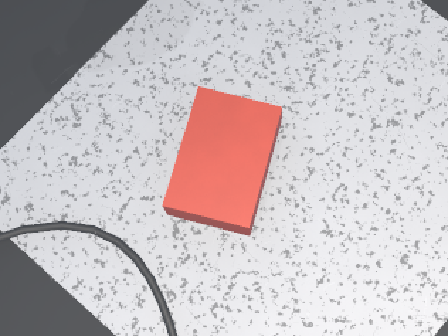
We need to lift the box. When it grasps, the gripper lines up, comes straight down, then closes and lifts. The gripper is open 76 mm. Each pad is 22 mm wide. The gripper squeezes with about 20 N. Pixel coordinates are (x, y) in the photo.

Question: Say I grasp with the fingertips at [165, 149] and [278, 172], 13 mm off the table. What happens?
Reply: It's held firmly, and lifts cleanly.
